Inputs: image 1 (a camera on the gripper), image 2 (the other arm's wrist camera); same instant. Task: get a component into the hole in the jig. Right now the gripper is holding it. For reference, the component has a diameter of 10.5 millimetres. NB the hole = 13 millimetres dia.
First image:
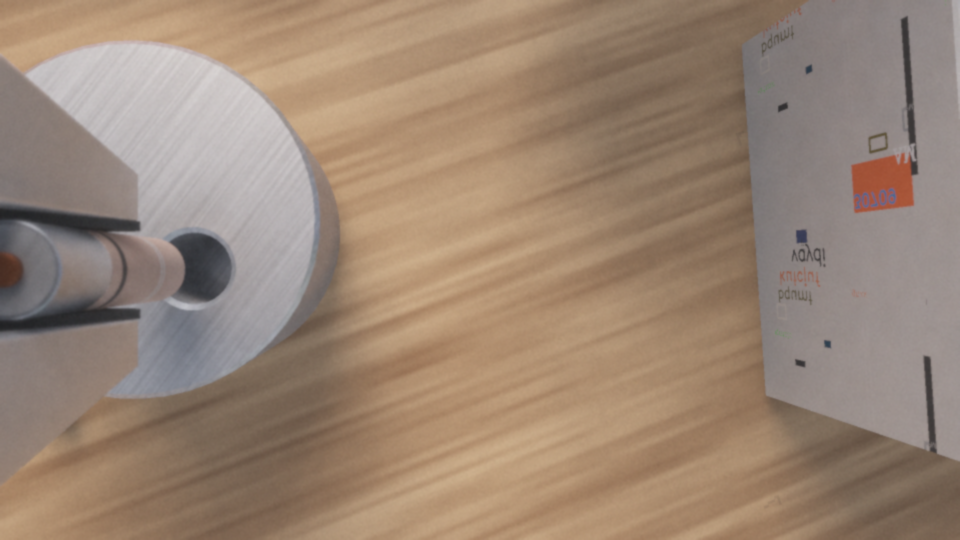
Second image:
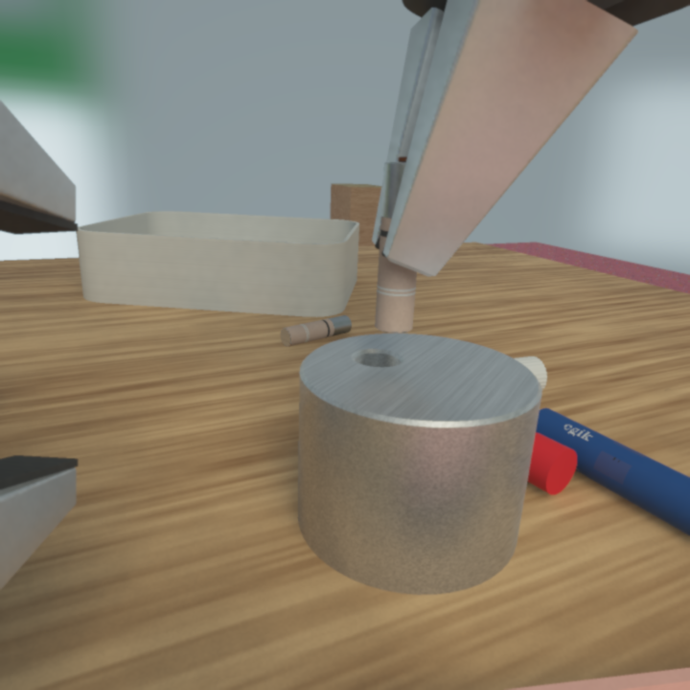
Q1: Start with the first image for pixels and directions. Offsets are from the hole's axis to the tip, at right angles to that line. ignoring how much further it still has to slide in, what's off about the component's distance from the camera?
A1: it's too far
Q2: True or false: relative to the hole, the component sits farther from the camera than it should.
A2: True
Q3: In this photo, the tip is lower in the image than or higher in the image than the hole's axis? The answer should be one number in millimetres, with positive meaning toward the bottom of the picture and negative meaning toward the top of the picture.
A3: 0.3
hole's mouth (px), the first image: (193, 268)
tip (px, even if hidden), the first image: (152, 269)
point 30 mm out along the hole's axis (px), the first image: (129, 268)
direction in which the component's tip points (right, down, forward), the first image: [-0.12, 0.00, 0.99]
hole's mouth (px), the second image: (377, 357)
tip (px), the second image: (393, 328)
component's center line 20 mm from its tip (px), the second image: (398, 256)
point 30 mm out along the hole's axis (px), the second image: (384, 251)
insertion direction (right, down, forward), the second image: [-0.04, 0.94, 0.33]
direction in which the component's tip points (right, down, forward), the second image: [-0.04, 0.94, 0.33]
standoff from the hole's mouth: 8.7 mm
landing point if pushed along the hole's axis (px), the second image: (391, 357)
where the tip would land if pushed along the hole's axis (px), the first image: (169, 269)
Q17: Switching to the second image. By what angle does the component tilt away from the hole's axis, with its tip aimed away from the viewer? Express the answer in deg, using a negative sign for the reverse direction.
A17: 0
